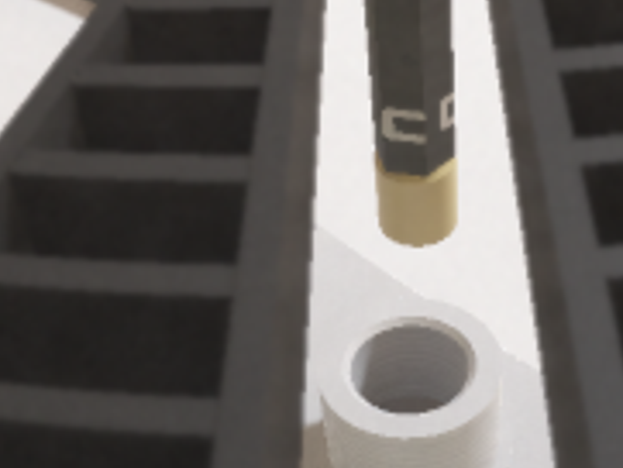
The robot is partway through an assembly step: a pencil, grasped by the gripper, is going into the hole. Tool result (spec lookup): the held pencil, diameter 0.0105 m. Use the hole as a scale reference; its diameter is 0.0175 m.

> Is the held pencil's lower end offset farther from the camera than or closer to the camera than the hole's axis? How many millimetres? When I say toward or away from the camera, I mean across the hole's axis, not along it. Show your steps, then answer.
Leading end at [418, 223], hole at [409, 364]
Gap along the axis ≈ 29.5 mm
Pushed straight in, it lands at [423, 351]
Its miss has a component of 13.0 px farther from the camera
Scale that way ≈ 5.08 px/mm
Offset = 13.0 / 5.08 = 2.6 mm
=> farther, 2.6 mm
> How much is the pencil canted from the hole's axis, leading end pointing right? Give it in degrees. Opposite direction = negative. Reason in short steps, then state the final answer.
Leading end at [418, 223]
30 mm back along its center line: [410, 53]
If it were straight, that would be at [410, 53]
The difference has a component of 0.6 px left
At about 8.49 px/mm, that's 0.6 / 8.49 = 0.1 mm
Its rear end leans asin(0.1 / 30) = 0° that way
=> 0
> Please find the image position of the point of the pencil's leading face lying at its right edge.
[450, 222]
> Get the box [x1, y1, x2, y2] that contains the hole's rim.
[349, 321, 469, 410]
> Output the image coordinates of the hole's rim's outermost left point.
[349, 367]
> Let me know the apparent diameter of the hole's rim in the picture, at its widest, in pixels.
119 px
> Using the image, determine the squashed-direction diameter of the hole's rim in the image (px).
89 px
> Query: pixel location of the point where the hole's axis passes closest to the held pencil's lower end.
[402, 238]
